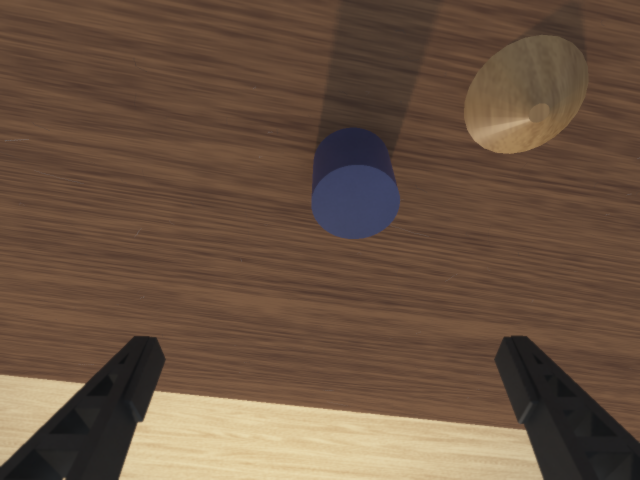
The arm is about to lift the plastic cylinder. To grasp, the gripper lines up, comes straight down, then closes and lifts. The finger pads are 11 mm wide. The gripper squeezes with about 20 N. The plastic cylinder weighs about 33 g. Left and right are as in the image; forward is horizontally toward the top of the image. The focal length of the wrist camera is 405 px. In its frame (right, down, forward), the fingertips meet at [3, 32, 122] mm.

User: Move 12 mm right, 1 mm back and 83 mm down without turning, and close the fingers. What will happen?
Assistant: It's held firmly, and lifts cleanly.

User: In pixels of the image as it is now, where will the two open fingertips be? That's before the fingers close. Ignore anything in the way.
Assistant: [244, 200] and [463, 198]

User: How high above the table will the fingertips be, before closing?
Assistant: 17 mm

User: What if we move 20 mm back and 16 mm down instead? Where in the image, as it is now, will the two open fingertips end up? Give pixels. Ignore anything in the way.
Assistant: [188, 345] and [468, 344]

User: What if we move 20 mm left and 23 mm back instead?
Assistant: [119, 388] and [418, 388]
